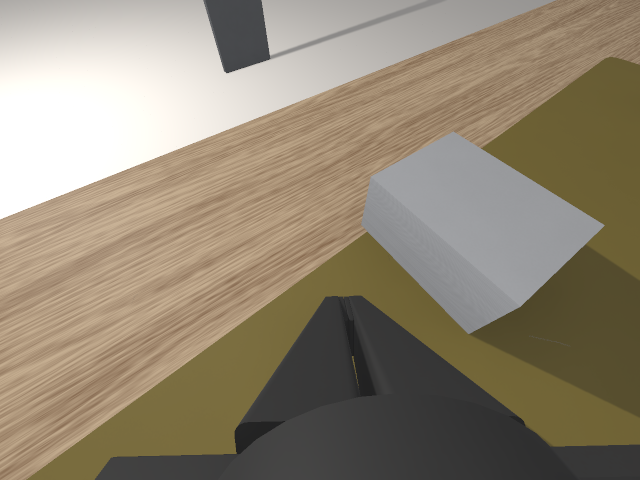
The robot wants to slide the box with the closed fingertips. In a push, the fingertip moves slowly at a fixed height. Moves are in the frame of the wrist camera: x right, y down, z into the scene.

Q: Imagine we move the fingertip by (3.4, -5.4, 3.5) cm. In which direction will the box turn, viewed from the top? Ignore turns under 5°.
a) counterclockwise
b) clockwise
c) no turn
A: b
